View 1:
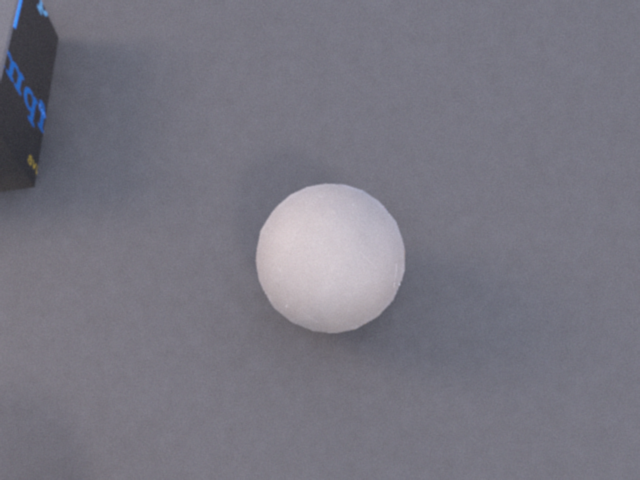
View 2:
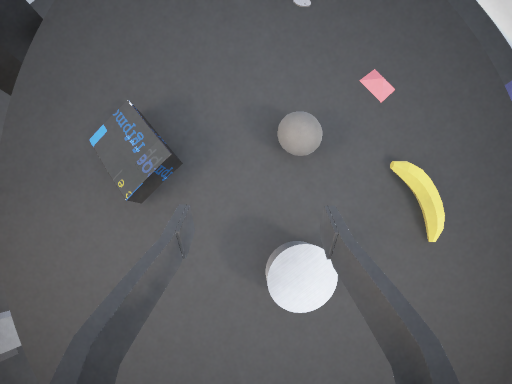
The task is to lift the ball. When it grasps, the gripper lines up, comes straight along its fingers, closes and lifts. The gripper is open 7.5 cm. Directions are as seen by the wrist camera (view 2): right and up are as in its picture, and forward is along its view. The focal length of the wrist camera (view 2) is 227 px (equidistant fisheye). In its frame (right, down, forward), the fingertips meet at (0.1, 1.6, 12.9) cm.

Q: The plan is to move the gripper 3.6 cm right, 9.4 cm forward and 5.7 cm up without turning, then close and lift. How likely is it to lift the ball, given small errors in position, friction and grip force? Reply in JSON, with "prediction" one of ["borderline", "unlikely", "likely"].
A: {"prediction": "borderline"}

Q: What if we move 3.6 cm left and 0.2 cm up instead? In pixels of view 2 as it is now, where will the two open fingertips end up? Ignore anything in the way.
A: (139, 212) and (259, 215)

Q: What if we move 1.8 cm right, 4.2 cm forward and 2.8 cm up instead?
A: (230, 175) and (327, 176)

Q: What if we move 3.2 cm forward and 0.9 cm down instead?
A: (205, 225) and (308, 226)

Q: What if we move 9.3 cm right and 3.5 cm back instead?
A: (378, 225) and (471, 218)
